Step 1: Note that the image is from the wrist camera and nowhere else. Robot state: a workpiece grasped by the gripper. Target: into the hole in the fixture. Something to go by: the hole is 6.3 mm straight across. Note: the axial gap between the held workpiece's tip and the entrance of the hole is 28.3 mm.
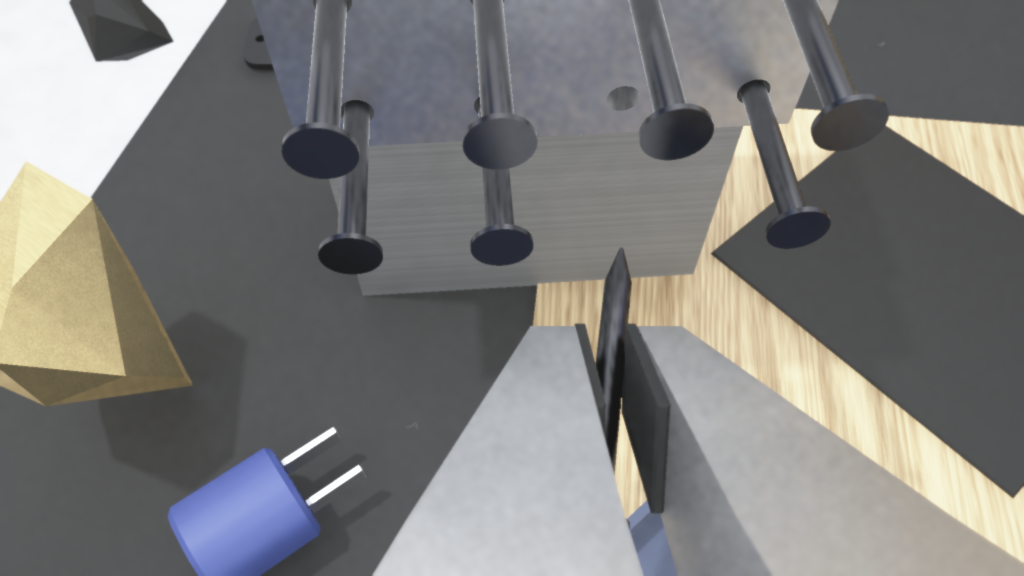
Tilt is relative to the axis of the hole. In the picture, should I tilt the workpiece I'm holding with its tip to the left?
Yes
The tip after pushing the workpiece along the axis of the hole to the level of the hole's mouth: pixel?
(601, 132)
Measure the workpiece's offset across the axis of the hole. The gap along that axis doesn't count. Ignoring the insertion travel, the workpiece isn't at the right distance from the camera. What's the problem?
It's too far from the camera.
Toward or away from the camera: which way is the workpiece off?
Away from the camera
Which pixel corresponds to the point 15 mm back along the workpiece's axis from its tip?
(614, 321)
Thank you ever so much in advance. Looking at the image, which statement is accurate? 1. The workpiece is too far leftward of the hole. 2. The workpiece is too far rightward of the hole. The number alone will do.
1
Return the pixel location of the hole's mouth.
(623, 98)
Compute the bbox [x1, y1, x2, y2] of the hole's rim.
[606, 86, 639, 110]
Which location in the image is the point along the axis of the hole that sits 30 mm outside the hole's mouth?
(648, 225)
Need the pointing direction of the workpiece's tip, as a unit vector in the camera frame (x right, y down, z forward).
[0.15, -0.85, 0.51]
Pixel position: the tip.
(621, 248)
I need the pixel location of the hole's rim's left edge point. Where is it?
(606, 102)
